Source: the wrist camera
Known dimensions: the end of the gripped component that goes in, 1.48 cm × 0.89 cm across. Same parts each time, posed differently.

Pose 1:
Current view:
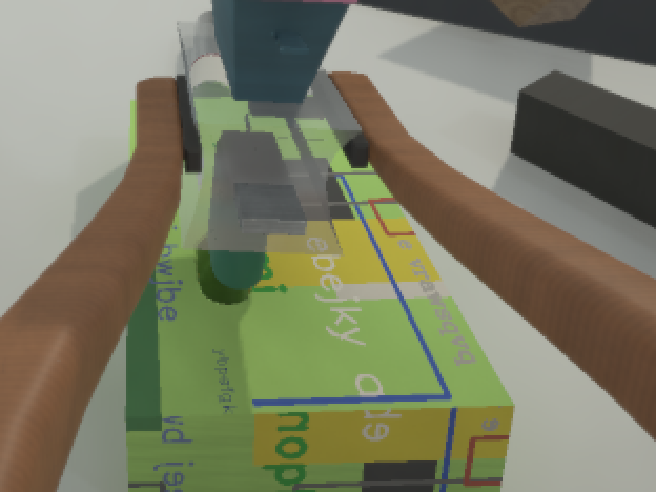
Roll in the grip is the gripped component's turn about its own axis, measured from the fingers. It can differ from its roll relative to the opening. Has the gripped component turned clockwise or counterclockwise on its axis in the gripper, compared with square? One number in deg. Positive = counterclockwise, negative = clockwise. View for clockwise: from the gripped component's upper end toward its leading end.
0

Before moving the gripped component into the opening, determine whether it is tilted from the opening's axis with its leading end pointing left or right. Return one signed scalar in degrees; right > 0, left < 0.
-5

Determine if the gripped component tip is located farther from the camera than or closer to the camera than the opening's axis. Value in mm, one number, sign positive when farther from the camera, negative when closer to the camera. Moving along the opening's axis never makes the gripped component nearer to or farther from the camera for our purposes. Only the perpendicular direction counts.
-1

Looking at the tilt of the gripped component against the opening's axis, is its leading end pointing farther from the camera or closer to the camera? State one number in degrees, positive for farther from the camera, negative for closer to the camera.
-2

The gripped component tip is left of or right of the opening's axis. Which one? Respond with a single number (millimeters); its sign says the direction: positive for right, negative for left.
2
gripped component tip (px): (233, 256)
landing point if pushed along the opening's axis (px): (233, 269)

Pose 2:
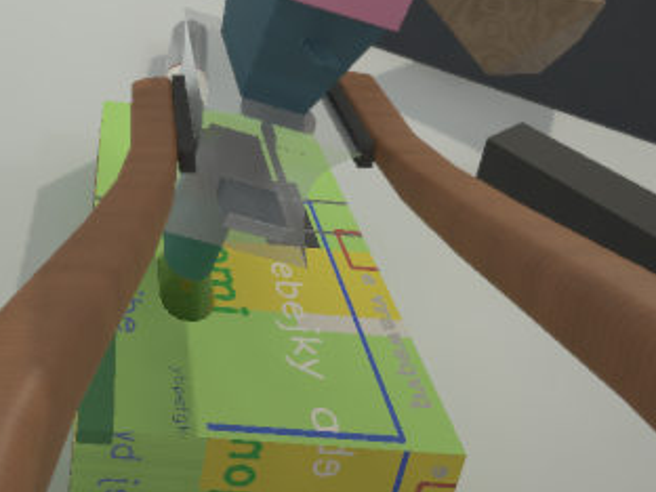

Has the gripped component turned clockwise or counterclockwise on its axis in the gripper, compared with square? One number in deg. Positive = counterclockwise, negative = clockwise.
0

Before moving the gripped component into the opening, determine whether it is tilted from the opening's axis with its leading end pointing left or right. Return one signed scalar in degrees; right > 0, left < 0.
-11

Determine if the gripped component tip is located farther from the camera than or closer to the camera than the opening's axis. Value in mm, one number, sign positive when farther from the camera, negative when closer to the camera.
2

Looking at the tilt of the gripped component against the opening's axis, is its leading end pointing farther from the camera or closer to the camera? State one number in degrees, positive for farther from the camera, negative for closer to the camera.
-3

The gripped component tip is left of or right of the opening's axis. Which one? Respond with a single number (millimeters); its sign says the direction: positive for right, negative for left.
-1
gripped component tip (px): (185, 246)
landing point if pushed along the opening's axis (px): (181, 271)

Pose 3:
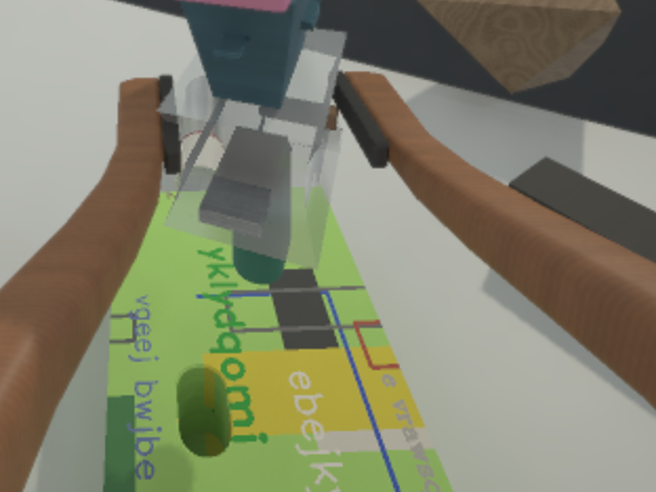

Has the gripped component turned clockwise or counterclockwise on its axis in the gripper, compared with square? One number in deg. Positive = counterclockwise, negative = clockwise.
-24

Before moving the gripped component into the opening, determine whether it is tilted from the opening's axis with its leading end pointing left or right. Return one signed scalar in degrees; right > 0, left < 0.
1

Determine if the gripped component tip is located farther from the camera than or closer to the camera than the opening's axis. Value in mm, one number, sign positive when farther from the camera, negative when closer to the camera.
9

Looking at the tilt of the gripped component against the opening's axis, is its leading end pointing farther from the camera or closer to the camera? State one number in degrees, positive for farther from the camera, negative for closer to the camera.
0

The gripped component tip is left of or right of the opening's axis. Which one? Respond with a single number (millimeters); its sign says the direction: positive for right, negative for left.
10
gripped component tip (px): (262, 251)
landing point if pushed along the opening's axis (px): (260, 362)

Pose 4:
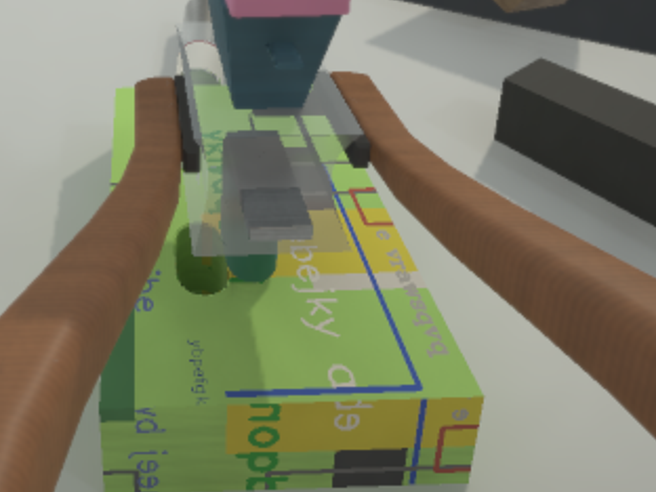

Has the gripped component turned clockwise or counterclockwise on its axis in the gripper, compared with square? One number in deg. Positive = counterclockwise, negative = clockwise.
0

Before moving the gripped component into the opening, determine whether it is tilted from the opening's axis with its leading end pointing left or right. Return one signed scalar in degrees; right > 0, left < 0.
0

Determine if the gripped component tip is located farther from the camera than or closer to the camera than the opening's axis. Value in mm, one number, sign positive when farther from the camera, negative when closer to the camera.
1

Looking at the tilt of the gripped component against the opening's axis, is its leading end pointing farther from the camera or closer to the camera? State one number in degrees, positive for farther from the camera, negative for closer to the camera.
0

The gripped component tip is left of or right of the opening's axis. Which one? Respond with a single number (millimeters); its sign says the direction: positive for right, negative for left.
8
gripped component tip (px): (247, 248)
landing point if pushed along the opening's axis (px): (247, 253)

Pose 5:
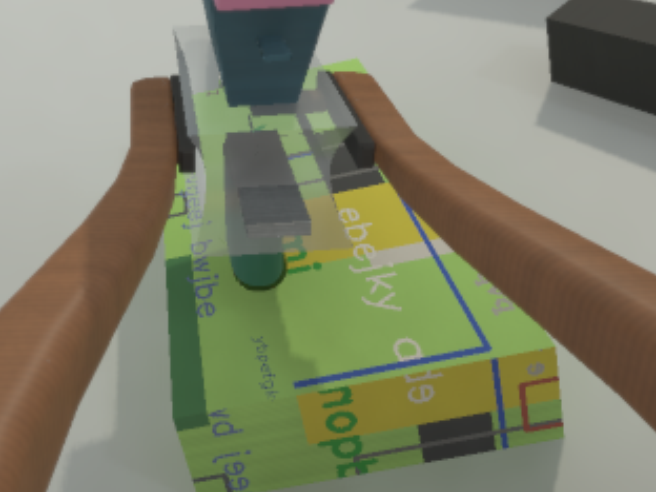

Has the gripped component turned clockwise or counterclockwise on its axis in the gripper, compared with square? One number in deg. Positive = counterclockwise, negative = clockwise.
0

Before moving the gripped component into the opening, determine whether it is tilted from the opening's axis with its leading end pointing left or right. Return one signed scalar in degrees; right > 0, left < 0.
-11

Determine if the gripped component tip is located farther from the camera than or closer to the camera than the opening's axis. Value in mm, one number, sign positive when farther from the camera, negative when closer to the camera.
-2

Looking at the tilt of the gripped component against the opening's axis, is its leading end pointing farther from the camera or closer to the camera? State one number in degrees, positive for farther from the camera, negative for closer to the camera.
-1

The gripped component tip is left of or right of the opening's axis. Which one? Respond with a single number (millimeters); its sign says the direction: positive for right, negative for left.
-1
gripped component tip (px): (253, 252)
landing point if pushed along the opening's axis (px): (255, 261)

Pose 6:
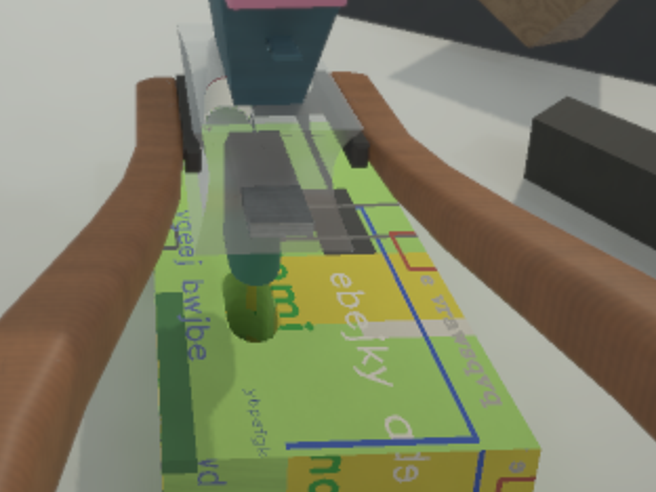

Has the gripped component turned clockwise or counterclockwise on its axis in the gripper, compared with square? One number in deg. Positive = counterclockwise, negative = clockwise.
0

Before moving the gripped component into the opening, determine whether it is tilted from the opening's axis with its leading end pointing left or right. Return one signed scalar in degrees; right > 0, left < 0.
0

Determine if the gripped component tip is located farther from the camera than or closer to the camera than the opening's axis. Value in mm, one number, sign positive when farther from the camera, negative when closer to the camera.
0

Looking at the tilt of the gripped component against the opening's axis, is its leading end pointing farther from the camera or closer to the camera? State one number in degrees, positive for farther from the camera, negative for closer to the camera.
0

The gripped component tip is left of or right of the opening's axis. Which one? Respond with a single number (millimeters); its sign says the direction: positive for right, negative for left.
0
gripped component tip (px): (250, 252)
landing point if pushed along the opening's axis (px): (249, 302)

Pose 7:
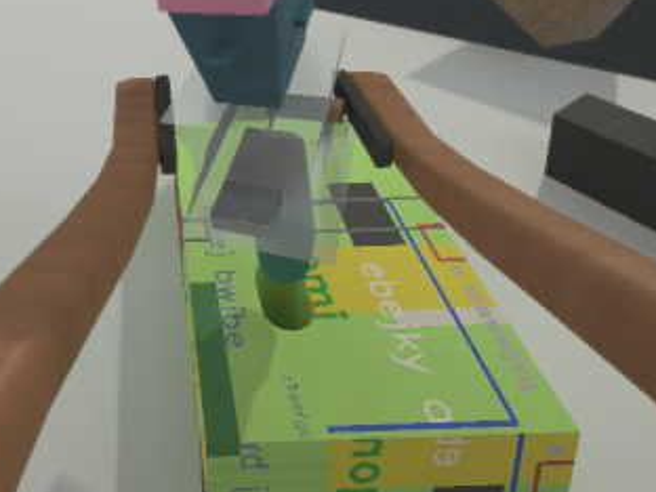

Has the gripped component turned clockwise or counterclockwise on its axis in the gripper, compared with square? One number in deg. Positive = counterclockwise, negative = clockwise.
-25

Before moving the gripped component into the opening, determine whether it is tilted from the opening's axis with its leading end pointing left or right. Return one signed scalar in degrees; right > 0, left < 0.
8

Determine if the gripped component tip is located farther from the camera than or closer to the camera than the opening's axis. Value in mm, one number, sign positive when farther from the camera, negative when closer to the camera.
-1

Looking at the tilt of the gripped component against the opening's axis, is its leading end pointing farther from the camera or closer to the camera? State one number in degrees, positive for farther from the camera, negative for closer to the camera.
3

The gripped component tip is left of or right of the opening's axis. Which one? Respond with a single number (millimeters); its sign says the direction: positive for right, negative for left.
1
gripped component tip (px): (287, 250)
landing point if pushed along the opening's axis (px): (286, 299)

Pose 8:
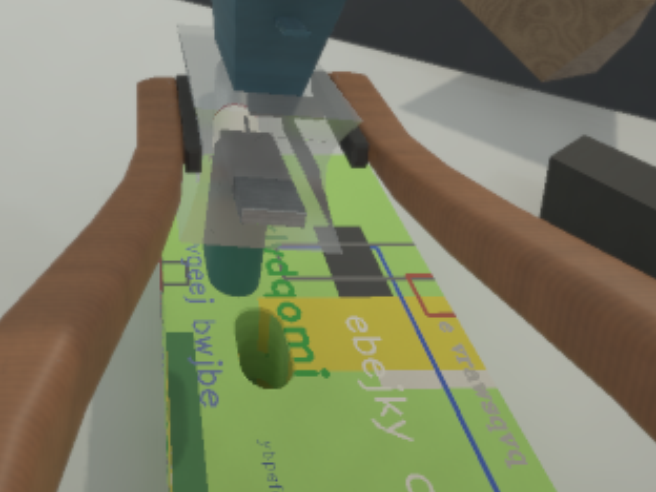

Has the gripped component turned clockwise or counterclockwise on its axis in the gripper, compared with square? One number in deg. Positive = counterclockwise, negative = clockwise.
0

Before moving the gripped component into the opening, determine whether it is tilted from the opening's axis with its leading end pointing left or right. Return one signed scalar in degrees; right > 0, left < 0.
-4

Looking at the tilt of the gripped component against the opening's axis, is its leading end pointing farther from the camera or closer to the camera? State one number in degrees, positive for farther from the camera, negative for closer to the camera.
-6

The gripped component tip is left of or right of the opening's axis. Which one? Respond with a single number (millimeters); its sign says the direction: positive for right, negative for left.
-6
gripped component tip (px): (229, 265)
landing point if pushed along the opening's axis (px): (226, 340)
